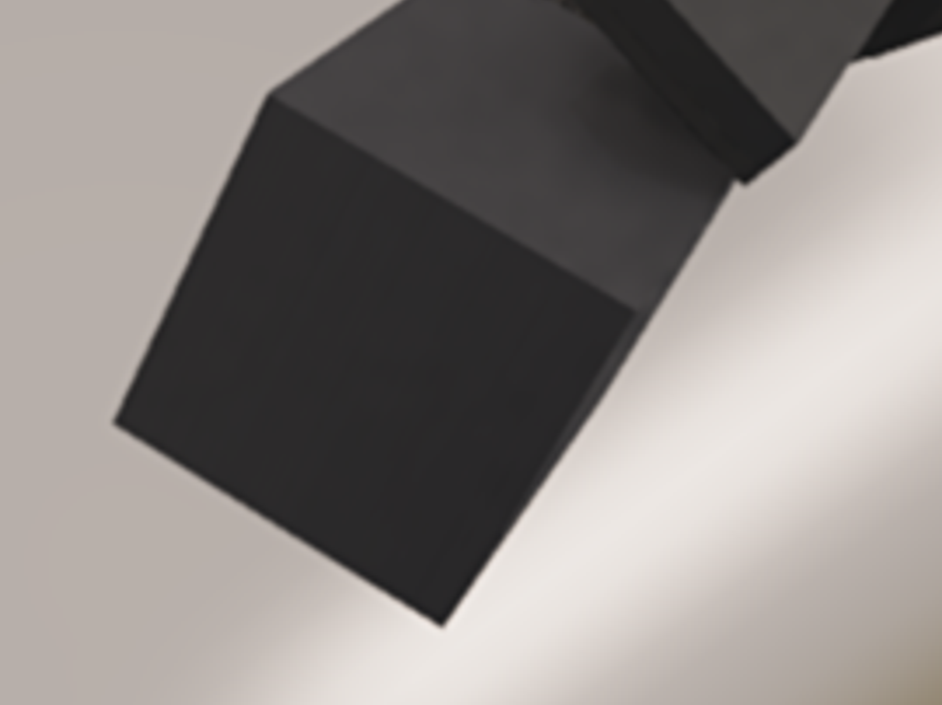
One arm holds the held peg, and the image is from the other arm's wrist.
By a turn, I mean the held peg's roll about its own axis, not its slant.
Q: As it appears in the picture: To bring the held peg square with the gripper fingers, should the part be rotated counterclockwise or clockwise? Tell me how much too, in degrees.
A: 18° clockwise
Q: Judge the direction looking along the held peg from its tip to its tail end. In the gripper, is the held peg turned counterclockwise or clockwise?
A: Counterclockwise
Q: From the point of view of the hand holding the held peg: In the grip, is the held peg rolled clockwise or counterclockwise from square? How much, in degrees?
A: 18° clockwise
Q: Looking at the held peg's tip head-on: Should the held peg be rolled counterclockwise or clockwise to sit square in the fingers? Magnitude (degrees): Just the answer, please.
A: 18° clockwise
